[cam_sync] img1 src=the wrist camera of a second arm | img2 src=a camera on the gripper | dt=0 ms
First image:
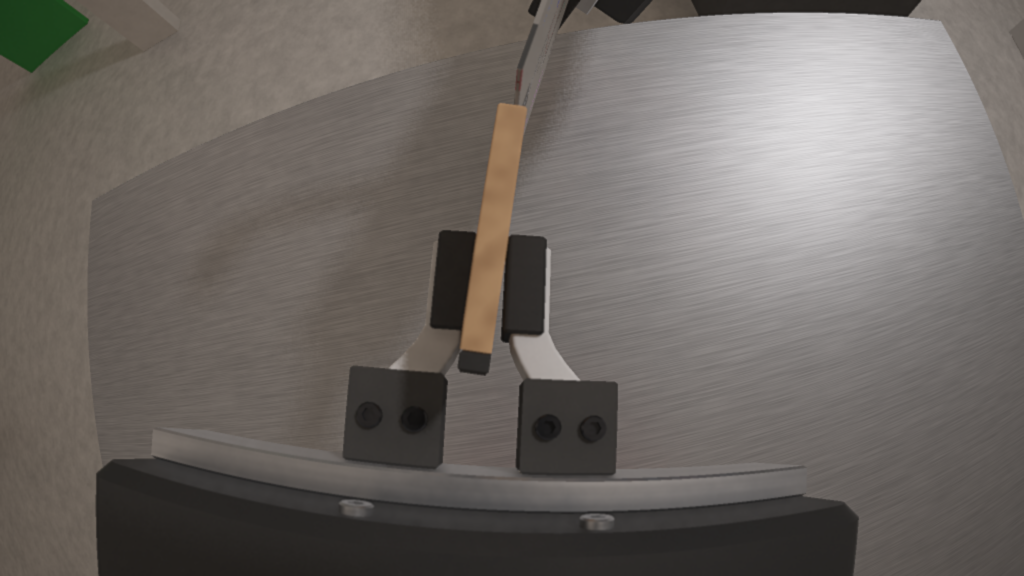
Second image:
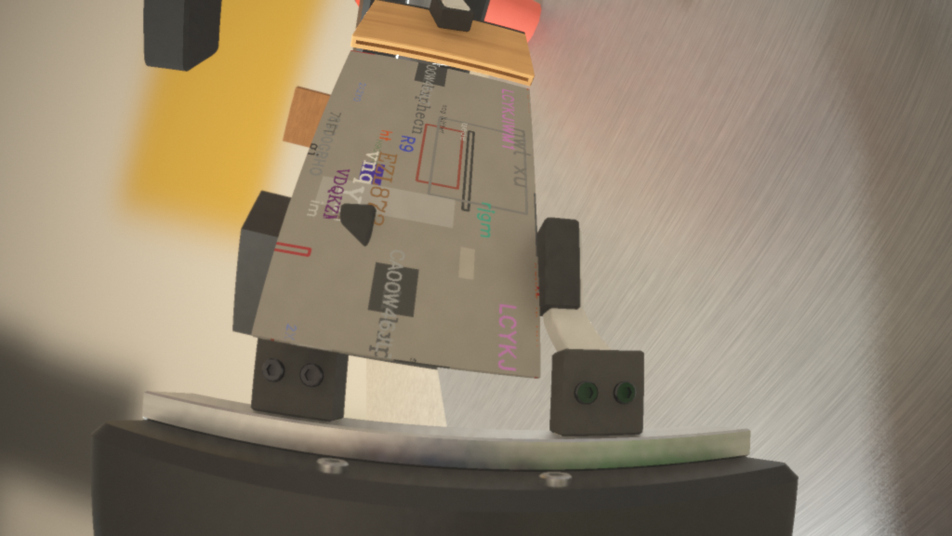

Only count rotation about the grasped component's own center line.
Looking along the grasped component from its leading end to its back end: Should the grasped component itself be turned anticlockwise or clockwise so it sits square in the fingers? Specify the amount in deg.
11° clockwise
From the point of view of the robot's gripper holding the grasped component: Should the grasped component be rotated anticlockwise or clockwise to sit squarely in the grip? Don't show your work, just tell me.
Anticlockwise
